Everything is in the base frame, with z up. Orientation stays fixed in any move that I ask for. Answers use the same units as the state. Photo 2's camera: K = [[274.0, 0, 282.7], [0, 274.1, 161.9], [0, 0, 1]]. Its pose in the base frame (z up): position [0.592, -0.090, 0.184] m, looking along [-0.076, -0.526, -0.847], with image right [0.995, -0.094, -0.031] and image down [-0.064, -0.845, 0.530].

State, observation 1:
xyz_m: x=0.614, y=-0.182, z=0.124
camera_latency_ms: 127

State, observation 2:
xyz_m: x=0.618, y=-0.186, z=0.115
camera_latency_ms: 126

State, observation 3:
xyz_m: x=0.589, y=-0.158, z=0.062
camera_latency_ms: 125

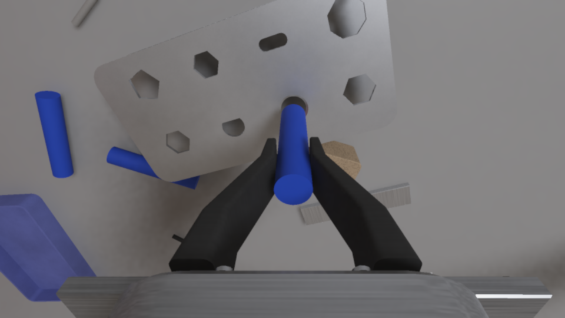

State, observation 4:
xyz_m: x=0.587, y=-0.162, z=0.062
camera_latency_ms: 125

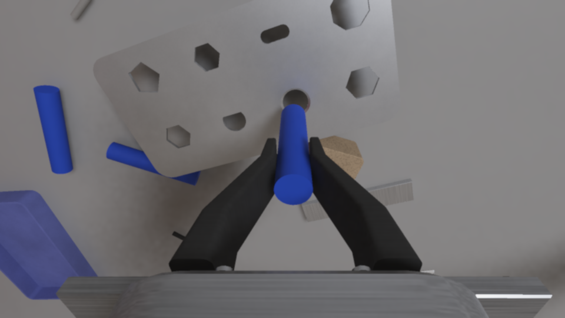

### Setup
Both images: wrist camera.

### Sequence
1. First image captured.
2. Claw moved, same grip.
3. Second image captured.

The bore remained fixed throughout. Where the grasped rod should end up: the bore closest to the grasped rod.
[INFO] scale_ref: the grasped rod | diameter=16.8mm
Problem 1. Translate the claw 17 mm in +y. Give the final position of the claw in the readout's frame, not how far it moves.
x=0.587, y=-0.145, z=0.062
